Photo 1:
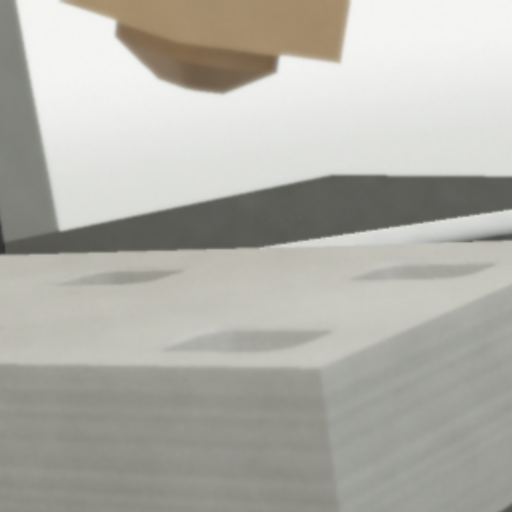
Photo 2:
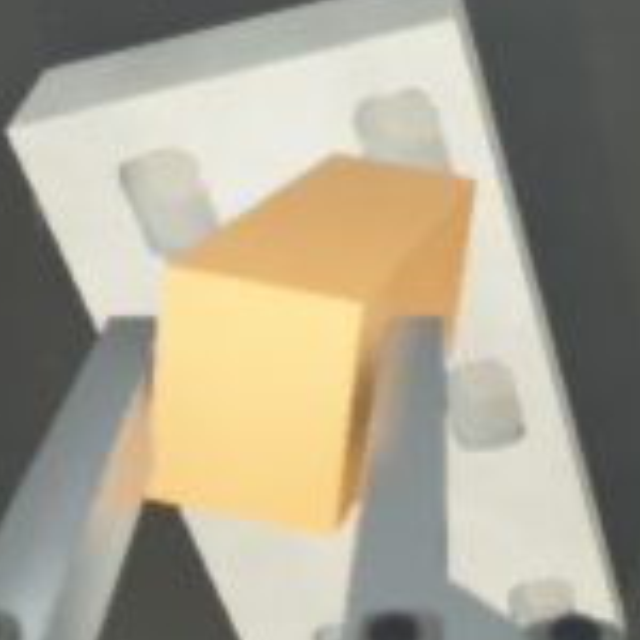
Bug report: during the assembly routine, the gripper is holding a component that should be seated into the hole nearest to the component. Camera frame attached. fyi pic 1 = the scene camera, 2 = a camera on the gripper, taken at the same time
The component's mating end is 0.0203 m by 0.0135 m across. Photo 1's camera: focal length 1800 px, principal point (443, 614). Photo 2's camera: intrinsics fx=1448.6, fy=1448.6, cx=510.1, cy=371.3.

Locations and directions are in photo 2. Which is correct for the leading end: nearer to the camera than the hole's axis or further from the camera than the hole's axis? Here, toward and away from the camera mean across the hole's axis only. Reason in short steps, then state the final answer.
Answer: Photo 2: leading end at (403, 244), hole at (403, 151)
Photo 1: leading end at (190, 86), hole at (246, 337)
Let g be the gap along the axis, d the offset away from photo 2's camera, and s the offset to the right in photo 2
s ≈ 0.8 mm
In photo 2 it looks 14.3 mm out along the axis: 0.4 g + 0.92 d = 14.3
In photo 1 it looks 29.7 mm out along the axis: 0.98 g + 0.15 d - 0.1 s = 29.7
Solving: g = 30.0 mm, d = 2.5 mm
Final answer: Further

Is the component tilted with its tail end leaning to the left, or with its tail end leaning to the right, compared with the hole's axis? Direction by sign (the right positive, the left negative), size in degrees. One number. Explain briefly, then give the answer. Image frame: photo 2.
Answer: Leading end at (403, 244)
50 mm back along its center line: (311, 340)
If it were straight, that would be at (393, 424)
The difference has a component of 86.2 px to the left
At about 8.02 px/mm, that's 86.2 / 8.02 = 10.7 mm
Its tail end leans asin(10.7 / 50) = 12° that way, so its leading end points to the right
Final answer: -12

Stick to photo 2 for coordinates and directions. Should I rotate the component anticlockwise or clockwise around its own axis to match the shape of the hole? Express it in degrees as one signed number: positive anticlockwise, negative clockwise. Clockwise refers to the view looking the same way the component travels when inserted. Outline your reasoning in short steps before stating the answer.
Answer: Across its leading end, its midline runs from (385, 240) to (421, 247)
Matched to the hole, that would run from (386, 247) to (420, 240)
So it's rolled about 21° clockwise
Final answer: 21

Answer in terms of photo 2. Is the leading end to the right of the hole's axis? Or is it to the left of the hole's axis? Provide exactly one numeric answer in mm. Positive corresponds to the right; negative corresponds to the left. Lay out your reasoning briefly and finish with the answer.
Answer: Leading end at (403, 244), hole at (403, 151)
Gap along the axis ≈ 29.9 mm
Pushed straight in, it lands at (407, 165)
Its miss has a component of 4.7 px to the right
Scale that way ≈ 5.8 px/mm
Offset = 4.7 / 5.8 = 0.8 mm
Final answer: 0.8

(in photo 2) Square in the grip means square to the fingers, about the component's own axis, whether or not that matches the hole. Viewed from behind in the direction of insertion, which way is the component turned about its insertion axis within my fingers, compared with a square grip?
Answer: Clockwise

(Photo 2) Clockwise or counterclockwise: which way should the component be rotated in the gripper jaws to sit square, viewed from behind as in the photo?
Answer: Counterclockwise

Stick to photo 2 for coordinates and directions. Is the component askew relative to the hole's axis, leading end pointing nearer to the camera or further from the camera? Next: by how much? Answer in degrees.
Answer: 12° further

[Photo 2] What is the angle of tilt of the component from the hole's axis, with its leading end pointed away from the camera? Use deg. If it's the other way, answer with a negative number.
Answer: 12
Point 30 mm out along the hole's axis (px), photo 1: (207, 84)
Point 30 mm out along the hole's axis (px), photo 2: (399, 229)
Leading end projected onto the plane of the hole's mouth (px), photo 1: (229, 337)
